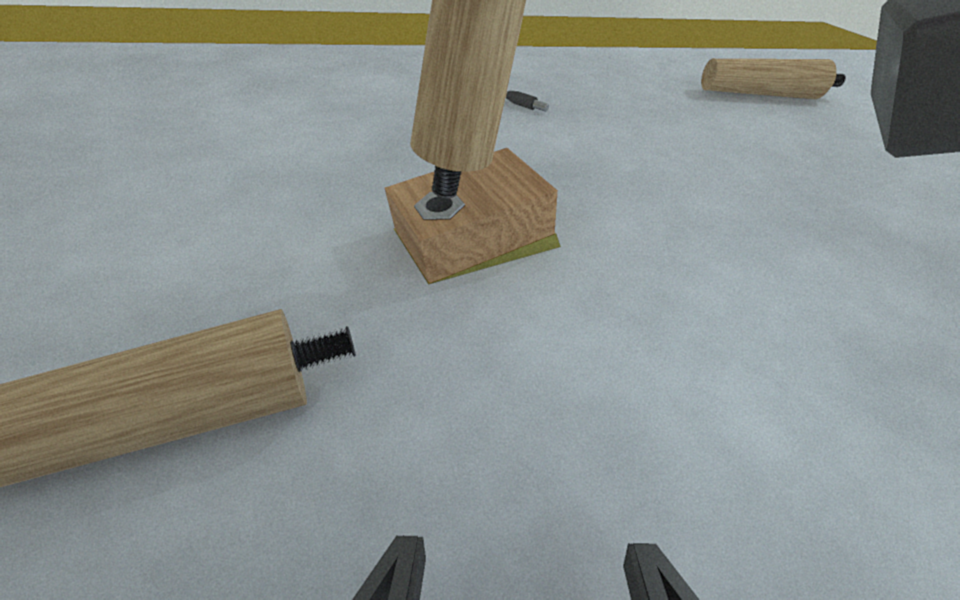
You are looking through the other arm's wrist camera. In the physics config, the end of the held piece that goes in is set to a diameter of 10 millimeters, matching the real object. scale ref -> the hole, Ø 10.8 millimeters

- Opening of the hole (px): [439, 204]
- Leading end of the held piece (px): [444, 191]
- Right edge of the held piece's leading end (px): [456, 193]
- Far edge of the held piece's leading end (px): [443, 184]
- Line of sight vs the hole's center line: 55.4 degrees
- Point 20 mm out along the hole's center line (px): [431, 157]
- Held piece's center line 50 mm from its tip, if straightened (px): [422, 43]
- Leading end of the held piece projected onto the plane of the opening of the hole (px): [446, 209]

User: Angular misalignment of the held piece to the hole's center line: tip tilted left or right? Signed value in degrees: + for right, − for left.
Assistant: -16.4

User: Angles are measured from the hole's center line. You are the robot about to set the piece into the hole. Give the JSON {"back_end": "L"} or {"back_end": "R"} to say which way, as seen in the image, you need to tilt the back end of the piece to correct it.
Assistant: {"back_end": "L"}

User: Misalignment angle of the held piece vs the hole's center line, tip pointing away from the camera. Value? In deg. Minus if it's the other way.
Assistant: -1.0

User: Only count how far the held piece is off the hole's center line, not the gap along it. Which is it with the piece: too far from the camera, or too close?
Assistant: Too close to the camera, 4.3 mm.
